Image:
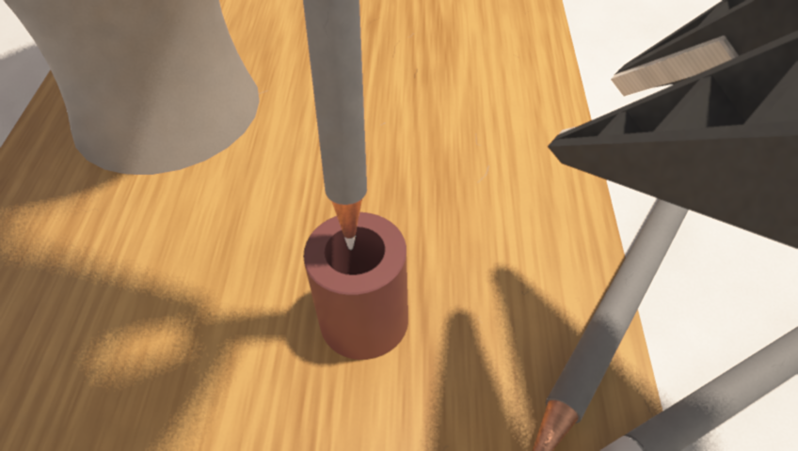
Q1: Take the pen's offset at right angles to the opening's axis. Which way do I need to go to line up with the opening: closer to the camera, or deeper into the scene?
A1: Closer to the camera.
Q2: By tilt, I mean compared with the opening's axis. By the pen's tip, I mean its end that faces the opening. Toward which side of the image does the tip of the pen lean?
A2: Left
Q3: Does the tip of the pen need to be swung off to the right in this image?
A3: Yes.
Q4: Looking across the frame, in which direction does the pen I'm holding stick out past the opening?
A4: To the left.
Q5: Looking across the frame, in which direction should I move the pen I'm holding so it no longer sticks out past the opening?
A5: To the right.
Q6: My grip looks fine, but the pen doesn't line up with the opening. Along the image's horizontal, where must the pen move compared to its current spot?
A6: To the right of it.
